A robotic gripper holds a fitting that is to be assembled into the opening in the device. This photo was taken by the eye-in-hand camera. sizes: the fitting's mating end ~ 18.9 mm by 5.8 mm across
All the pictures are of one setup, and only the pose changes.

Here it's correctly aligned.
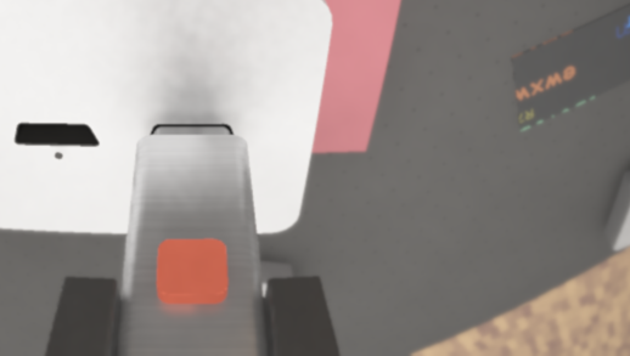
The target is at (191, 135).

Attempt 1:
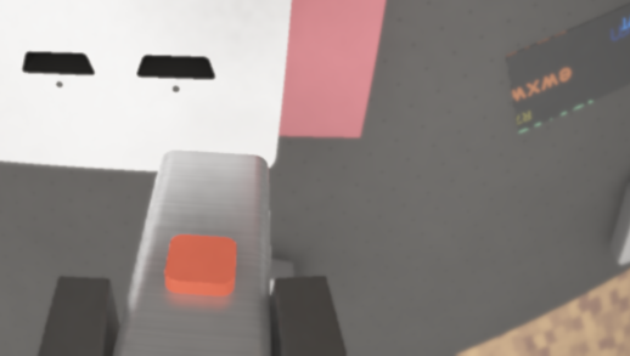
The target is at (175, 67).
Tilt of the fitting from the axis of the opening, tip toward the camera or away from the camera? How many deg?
Away, 5°

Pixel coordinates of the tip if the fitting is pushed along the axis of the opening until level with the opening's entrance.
(219, 104)

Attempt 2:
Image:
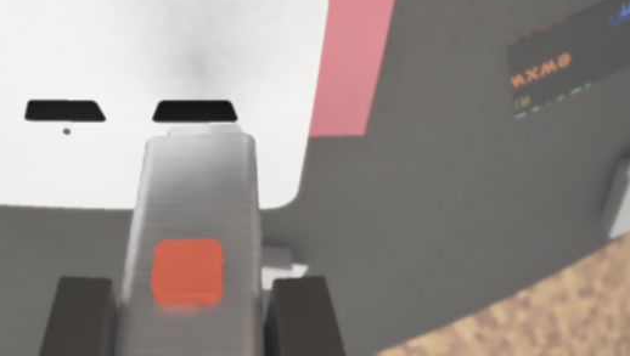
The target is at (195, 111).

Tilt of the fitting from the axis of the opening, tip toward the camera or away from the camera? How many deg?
0°

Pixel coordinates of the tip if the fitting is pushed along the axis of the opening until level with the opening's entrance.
(204, 111)

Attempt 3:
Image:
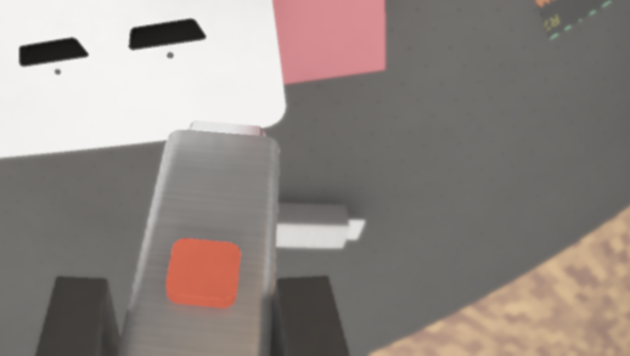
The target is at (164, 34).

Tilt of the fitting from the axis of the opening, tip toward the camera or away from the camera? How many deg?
Toward, 2°

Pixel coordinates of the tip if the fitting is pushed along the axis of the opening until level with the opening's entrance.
(224, 61)

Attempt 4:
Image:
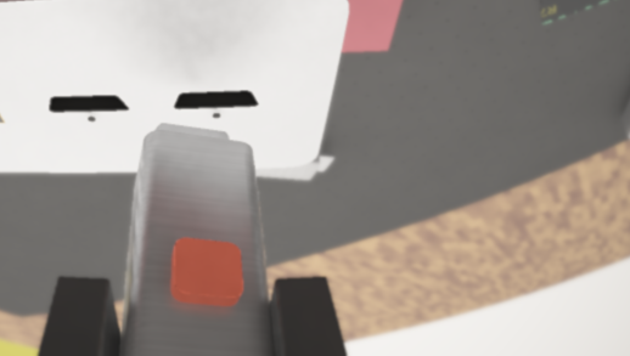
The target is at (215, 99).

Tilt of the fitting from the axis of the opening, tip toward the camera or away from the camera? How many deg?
Away, 17°

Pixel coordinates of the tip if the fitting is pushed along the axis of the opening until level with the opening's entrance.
(192, 96)
